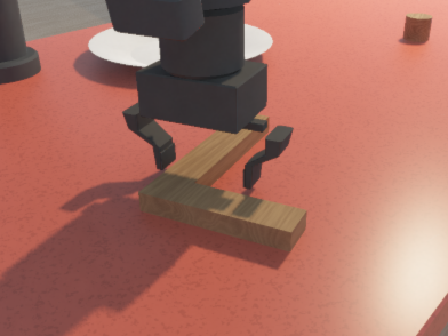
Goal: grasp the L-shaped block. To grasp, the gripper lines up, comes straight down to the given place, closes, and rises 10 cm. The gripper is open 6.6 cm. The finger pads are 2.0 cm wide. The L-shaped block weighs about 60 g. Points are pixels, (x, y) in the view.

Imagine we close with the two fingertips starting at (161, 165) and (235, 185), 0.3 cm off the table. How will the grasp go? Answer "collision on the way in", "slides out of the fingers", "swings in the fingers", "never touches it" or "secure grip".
secure grip
